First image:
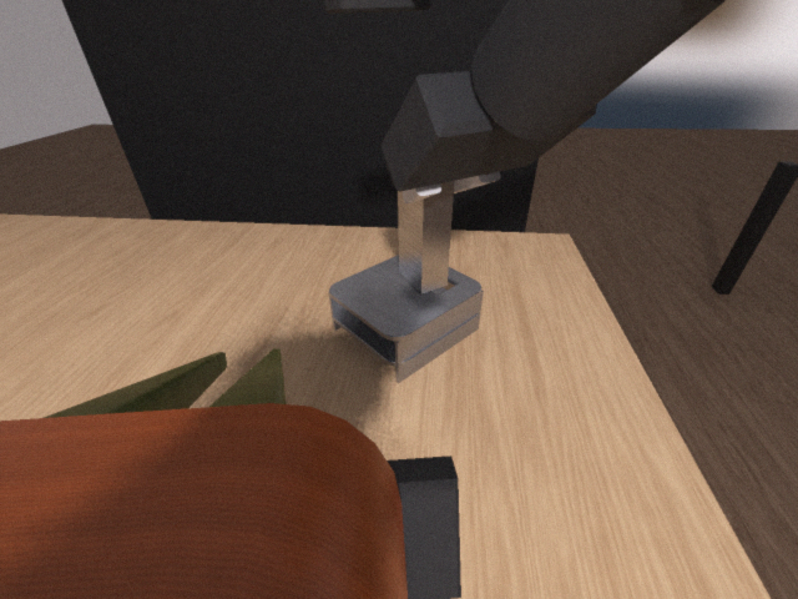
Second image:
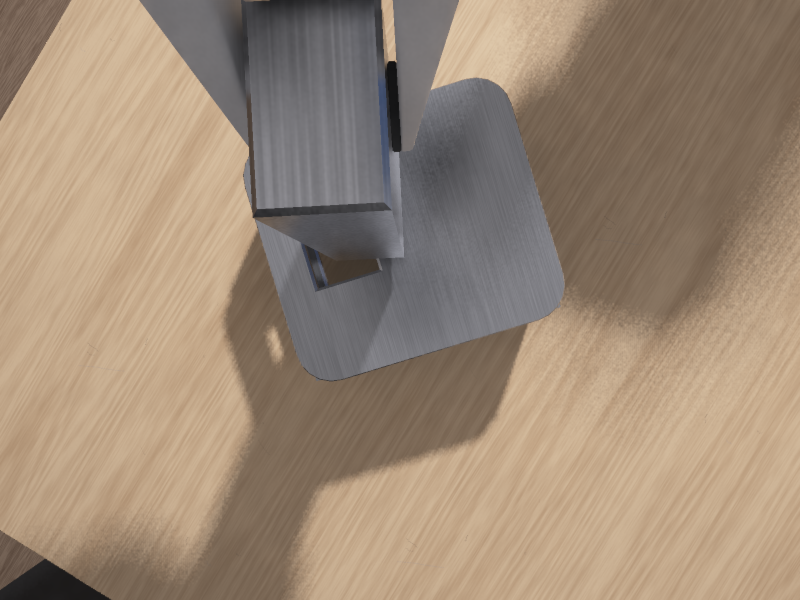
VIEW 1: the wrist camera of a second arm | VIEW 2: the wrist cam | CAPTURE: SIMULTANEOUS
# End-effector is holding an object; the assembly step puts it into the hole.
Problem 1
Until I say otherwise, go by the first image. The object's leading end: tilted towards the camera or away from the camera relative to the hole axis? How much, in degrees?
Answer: 0°
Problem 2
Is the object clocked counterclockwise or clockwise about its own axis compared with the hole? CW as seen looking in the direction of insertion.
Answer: clockwise
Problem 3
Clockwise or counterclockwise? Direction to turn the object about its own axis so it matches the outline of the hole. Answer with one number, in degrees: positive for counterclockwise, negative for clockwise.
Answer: 14
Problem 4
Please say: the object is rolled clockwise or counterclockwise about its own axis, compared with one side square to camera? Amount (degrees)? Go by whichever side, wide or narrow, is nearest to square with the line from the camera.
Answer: counterclockwise, 31°
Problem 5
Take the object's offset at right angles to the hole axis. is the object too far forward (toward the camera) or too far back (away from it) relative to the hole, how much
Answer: too far forward, 13.0 mm
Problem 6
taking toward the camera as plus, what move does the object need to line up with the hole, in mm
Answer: -13.0 mm
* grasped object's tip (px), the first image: [422, 279]
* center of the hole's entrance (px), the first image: [432, 279]
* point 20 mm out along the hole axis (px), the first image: [433, 259]
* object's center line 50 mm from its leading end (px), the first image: [423, 223]
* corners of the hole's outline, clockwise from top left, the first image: [407, 276], [426, 266], [458, 283], [438, 294]
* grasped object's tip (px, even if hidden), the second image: [368, 206]
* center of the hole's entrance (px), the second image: [333, 230]
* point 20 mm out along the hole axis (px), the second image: [323, 221]
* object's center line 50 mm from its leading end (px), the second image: [349, 169]
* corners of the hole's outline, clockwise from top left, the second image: [287, 191], [349, 172], [379, 269], [317, 288]
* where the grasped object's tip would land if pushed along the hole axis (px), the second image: [370, 210]
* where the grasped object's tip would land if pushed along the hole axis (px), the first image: [422, 287]
